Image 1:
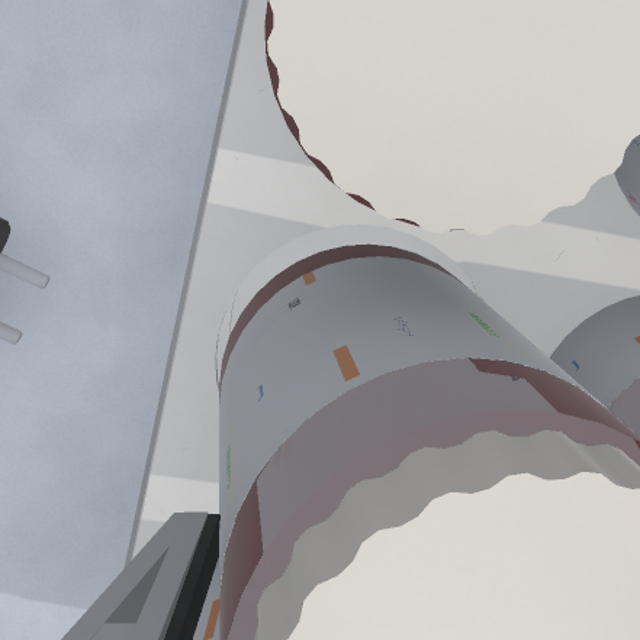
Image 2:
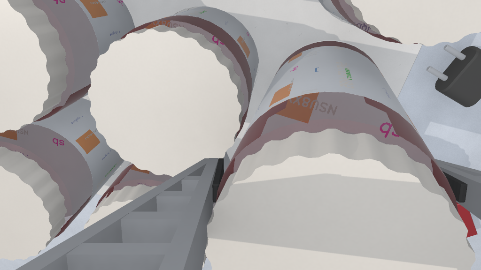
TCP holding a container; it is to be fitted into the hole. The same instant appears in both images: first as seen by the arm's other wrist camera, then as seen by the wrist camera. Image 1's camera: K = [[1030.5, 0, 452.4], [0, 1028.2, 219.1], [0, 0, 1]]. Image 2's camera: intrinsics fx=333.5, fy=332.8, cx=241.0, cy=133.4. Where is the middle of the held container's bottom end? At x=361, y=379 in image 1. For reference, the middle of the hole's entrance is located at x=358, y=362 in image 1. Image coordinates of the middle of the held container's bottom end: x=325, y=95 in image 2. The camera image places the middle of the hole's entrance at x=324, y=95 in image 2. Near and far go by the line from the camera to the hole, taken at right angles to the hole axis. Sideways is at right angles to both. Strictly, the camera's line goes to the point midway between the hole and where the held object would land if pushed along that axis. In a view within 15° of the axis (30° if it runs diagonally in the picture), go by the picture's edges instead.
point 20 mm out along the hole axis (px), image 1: x=358, y=390
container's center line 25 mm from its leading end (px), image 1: x=379, y=416
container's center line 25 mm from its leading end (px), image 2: x=325, y=111
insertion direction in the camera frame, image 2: [0.10, -0.41, 0.91]
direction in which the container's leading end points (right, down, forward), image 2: [0.22, -0.41, 0.89]
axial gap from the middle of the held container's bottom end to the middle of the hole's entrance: 6 mm
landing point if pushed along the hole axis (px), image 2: x=323, y=92
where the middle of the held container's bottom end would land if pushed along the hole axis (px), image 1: x=361, y=370
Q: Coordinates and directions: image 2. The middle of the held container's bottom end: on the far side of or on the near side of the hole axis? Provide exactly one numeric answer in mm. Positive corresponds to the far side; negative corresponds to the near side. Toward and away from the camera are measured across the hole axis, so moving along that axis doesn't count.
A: -2
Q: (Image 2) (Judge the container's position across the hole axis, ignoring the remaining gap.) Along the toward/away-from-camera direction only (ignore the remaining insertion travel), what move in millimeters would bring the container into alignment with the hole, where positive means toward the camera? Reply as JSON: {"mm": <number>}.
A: {"mm": -2}
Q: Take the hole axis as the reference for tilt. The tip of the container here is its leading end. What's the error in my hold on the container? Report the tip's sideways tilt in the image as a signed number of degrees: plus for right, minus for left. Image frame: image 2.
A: 6°
